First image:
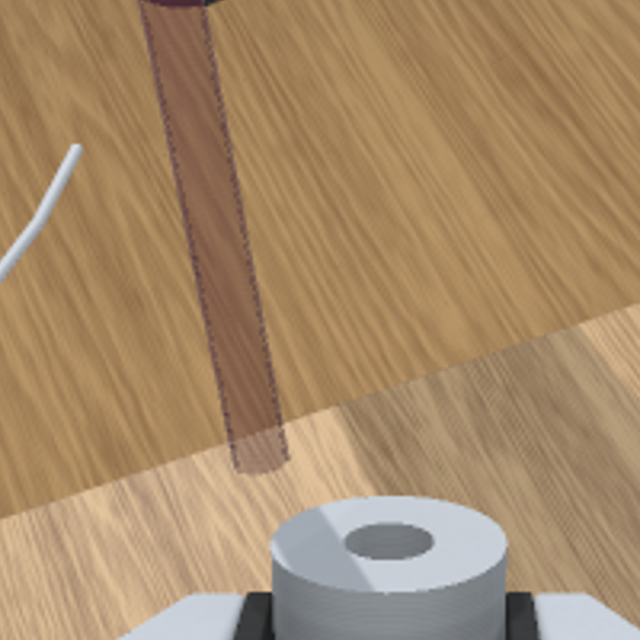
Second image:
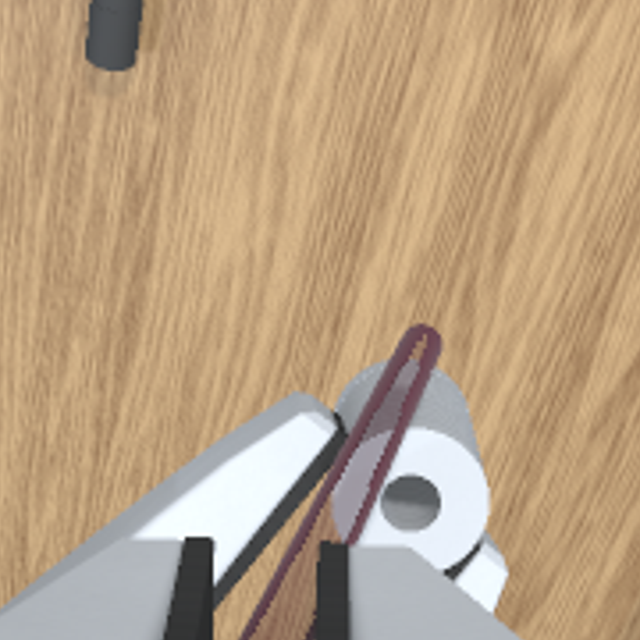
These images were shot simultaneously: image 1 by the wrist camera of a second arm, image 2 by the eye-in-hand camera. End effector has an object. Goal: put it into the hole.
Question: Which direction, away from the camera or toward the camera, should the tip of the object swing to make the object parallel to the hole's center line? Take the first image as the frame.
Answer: Toward
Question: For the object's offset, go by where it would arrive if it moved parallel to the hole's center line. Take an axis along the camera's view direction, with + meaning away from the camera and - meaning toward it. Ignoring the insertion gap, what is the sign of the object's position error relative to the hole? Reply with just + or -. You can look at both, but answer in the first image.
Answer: +
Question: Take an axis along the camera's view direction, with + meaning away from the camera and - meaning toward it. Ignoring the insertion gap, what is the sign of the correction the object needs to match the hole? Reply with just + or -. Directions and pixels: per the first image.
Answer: -
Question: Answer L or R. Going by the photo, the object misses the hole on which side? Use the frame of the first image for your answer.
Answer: L
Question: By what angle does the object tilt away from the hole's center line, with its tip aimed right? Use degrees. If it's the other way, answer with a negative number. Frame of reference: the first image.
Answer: +7.4
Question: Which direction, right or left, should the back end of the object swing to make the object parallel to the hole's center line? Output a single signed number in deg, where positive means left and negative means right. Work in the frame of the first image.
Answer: -7.4
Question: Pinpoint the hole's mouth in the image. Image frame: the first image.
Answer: (389, 541)
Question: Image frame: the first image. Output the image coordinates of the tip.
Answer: (261, 461)
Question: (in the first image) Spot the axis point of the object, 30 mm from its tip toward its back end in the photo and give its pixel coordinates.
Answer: (199, 144)
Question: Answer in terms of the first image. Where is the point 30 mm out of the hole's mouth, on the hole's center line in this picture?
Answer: (385, 185)
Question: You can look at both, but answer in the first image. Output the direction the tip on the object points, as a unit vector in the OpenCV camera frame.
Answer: [0.11, 0.85, 0.51]
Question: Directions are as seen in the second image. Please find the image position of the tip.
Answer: (421, 344)
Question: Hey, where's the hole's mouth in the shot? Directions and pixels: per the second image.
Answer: (410, 503)
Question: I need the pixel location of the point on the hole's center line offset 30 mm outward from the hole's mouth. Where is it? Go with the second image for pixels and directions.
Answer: (420, 588)
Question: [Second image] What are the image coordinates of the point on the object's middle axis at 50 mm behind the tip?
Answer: (363, 462)
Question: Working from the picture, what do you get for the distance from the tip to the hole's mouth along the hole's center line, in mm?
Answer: 0.6 mm
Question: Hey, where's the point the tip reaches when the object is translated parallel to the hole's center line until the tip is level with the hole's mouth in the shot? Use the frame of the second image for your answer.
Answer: (421, 343)
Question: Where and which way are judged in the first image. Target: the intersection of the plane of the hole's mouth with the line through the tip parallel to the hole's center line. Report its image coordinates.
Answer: (261, 467)
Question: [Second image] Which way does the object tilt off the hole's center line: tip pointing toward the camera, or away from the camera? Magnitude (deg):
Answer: Away, 1.6 degrees
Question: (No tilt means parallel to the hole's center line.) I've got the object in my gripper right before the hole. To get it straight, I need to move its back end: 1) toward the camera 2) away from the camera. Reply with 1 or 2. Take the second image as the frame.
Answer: 2
